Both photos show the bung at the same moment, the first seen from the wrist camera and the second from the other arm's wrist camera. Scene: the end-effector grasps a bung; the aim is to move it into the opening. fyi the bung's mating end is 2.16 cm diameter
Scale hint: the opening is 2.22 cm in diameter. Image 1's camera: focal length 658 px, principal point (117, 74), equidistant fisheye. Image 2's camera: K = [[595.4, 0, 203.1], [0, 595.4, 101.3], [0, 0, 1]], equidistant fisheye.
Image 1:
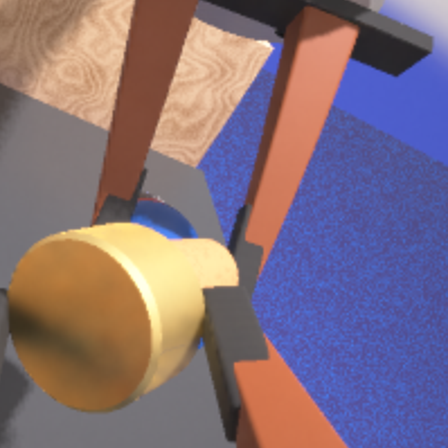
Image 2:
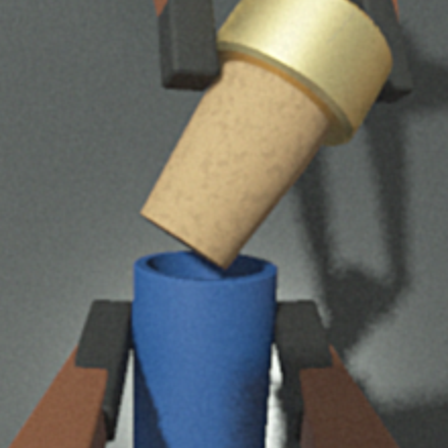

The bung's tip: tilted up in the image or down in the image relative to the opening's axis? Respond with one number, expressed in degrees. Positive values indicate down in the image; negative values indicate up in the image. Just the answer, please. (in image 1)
-1
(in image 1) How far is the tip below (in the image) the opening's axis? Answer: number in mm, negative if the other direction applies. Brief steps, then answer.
Tip at (202, 276), opening at (166, 305)
Gap along the axis ≈ 5.8 mm
Pushed straight in, it lands at (198, 271)
Its miss has a component of 32.6 px up in the image
Scale that way ≈ 4.3 px/mm
Offset = 32.6 / 4.3 = 7.6 mm
Answer: -7.6
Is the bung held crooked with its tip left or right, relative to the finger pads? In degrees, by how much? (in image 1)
right, 34 degrees
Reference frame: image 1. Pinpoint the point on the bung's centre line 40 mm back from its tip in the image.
(96, 318)
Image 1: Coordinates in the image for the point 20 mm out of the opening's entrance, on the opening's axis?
(176, 327)
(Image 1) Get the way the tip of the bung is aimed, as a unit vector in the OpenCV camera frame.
[0.54, 0.09, 0.84]
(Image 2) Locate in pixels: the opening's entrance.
(206, 264)
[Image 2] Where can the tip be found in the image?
(182, 242)
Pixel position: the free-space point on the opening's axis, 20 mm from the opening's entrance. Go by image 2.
(209, 155)
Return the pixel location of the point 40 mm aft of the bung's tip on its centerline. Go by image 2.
(304, 54)
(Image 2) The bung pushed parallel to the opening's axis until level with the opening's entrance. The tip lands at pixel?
(181, 275)
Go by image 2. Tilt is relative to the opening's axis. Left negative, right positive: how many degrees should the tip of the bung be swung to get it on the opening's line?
31°
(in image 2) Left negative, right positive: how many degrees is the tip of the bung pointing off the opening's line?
-31°
